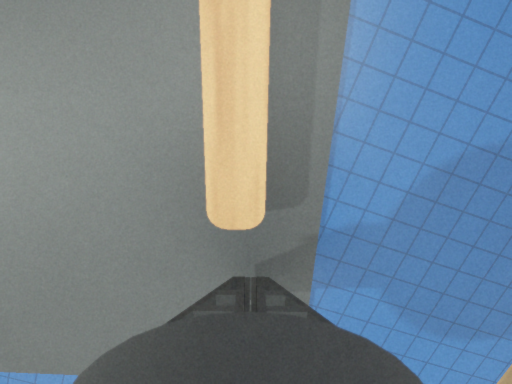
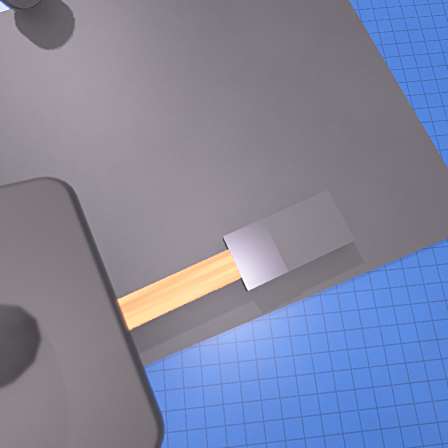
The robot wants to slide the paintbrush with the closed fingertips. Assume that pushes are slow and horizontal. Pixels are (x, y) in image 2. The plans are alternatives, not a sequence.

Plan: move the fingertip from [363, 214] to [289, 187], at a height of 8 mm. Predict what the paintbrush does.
It slides, and turns counterclockwise by about 15° (seen from above).

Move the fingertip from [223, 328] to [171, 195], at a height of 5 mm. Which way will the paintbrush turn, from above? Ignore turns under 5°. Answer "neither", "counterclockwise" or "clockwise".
clockwise

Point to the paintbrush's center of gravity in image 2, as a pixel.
[224, 269]

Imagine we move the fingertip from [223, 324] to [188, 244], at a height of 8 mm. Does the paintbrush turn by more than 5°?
Yes

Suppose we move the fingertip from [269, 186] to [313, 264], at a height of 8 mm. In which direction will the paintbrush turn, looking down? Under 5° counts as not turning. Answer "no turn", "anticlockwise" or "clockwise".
clockwise

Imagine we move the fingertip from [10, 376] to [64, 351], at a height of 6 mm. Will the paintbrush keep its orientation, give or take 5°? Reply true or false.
true

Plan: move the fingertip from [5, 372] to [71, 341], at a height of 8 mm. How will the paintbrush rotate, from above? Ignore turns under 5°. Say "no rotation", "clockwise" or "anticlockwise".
no rotation

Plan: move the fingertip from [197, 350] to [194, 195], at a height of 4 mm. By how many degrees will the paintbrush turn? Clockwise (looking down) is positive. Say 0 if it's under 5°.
48

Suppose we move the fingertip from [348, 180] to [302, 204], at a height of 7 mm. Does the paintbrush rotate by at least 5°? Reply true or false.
false

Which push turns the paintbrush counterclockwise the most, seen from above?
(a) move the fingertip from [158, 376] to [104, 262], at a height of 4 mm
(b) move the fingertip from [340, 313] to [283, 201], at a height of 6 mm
(b)

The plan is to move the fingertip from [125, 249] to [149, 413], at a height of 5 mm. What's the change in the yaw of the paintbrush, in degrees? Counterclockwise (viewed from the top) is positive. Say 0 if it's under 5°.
36

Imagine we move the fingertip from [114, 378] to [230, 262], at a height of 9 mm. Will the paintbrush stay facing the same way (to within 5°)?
No
